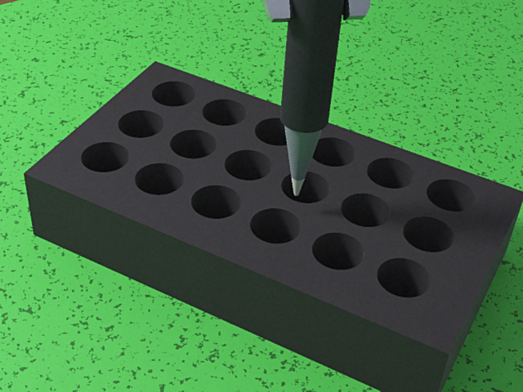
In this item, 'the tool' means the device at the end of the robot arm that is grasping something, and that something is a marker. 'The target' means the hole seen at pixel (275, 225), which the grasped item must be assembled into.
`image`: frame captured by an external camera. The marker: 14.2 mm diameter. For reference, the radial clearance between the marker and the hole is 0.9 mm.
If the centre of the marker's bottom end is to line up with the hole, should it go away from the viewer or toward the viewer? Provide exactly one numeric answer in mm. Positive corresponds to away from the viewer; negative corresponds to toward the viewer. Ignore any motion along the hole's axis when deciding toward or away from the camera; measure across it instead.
-7.7

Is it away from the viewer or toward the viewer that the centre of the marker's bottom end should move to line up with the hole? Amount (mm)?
toward, 7.7 mm
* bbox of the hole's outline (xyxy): [250, 208, 301, 243]

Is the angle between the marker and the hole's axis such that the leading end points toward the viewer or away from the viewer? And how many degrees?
0.0°
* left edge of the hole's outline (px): [250, 223]
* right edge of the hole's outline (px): [301, 228]
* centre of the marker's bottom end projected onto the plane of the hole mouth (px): [294, 210]
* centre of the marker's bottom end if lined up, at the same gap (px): [277, 209]
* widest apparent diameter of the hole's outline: 51 px
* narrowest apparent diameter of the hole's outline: 35 px
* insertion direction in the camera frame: [-0.05, 0.75, 0.66]
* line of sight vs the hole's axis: 46.4°
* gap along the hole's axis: 7.0 mm
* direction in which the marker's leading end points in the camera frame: [-0.05, 0.75, 0.66]
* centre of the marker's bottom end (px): [296, 194]
